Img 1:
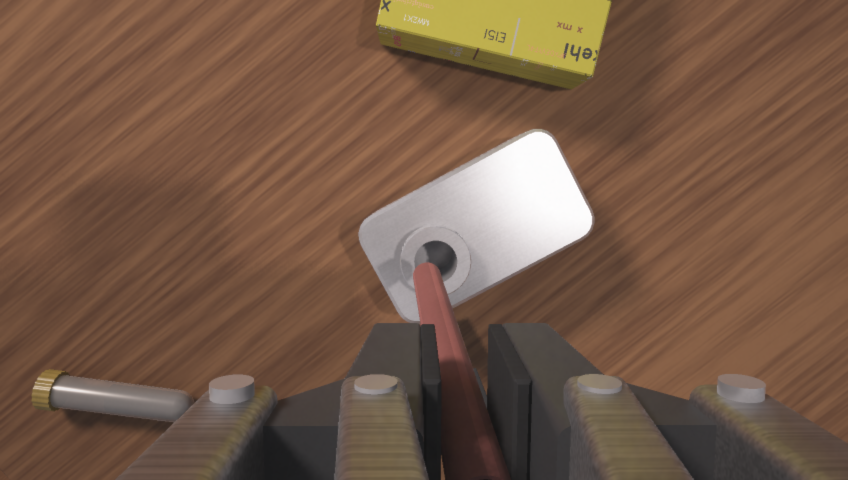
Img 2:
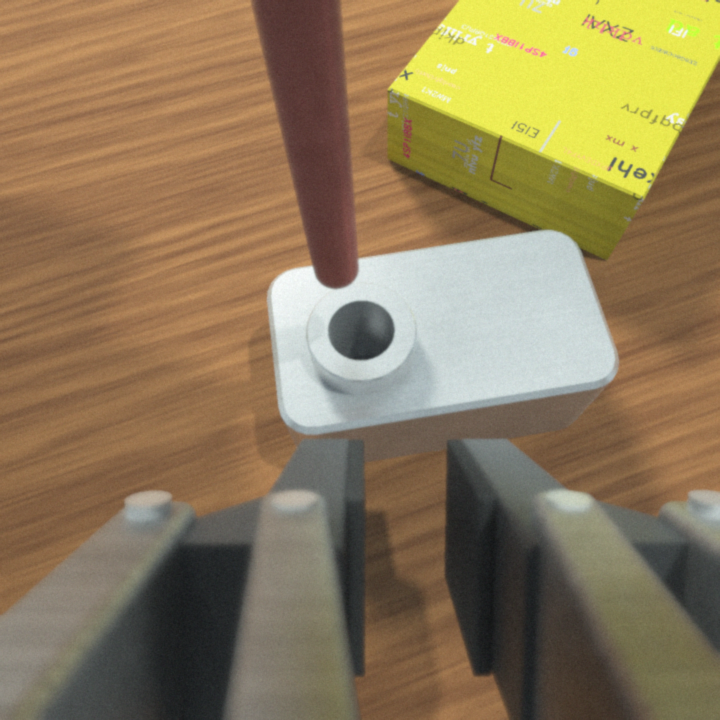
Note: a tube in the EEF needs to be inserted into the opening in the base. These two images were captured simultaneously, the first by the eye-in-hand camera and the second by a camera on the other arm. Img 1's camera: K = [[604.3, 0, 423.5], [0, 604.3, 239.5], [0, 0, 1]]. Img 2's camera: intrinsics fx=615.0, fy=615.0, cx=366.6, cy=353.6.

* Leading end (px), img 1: x=426, y=275
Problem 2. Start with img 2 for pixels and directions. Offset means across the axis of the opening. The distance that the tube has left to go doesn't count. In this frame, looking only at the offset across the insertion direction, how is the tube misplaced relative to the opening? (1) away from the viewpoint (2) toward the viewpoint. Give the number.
1
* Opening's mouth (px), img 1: x=435, y=261
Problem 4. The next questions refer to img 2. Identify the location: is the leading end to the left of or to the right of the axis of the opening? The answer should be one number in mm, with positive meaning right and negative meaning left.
-3.6
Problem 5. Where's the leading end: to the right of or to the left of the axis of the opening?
Left
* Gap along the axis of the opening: 24.8 mm
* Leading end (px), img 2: x=336, y=268
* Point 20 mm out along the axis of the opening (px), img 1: x=437, y=270
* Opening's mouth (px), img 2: x=361, y=329
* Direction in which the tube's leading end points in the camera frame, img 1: [-0.06, -0.19, 0.98]
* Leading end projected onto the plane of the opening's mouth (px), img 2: x=344, y=328
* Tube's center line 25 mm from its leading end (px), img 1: x=432, y=300
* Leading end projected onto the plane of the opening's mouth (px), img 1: x=425, y=264
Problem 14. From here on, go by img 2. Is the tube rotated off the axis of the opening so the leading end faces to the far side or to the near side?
Far side
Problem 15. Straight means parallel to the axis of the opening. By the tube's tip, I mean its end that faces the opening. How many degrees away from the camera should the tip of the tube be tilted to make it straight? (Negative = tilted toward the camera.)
-6°
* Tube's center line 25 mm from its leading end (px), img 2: x=324, y=192
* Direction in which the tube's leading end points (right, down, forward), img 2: [0.02, 0.31, 0.95]
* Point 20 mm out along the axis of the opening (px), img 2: x=357, y=283
